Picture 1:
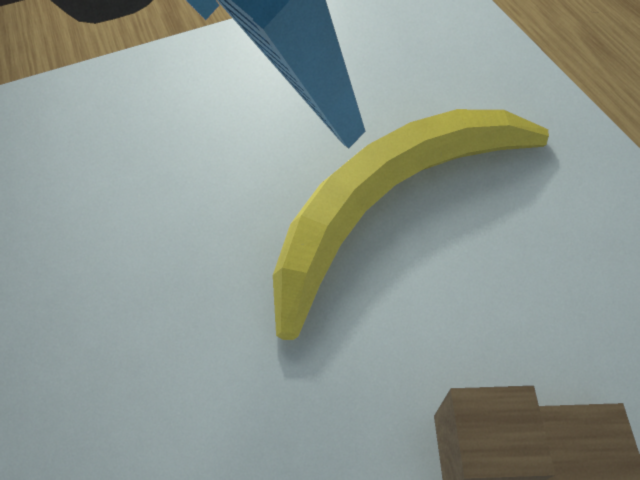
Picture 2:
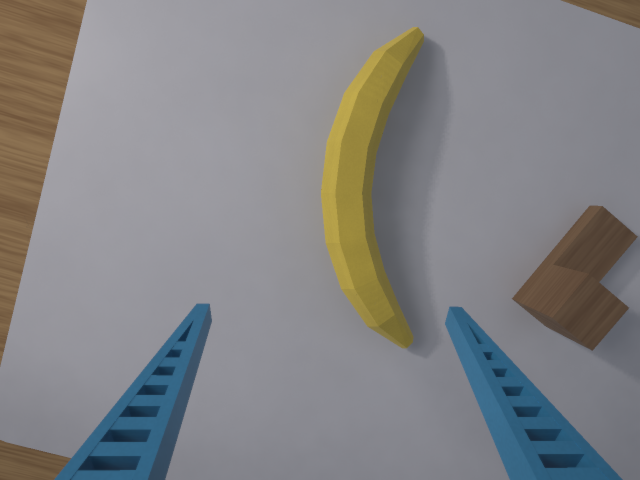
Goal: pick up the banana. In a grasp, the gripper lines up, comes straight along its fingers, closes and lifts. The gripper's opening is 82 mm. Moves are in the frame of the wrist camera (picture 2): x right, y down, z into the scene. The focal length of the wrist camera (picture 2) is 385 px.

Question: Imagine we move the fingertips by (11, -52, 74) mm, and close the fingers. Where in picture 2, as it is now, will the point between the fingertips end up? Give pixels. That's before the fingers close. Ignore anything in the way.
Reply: (346, 190)

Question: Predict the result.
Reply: It's held firmly, and lifts cleanly.

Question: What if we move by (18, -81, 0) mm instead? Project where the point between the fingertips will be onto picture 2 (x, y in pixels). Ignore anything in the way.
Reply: (381, 80)

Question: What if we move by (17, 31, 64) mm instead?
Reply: (360, 351)

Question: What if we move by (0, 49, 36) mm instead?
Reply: (328, 409)

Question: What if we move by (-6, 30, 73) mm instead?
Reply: (316, 343)

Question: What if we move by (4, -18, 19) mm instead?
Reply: (340, 258)

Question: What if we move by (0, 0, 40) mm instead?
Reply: (328, 296)

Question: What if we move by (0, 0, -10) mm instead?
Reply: (331, 319)

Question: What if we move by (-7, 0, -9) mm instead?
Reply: (310, 319)
